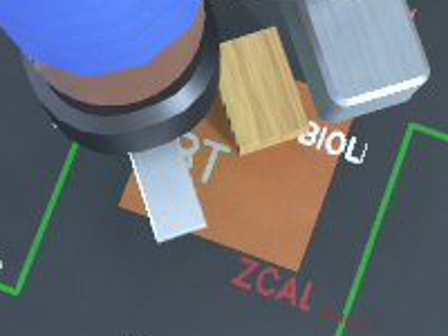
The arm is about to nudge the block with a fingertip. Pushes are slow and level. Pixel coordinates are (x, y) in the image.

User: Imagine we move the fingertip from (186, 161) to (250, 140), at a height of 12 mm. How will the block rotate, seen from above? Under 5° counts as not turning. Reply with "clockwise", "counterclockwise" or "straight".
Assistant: counterclockwise
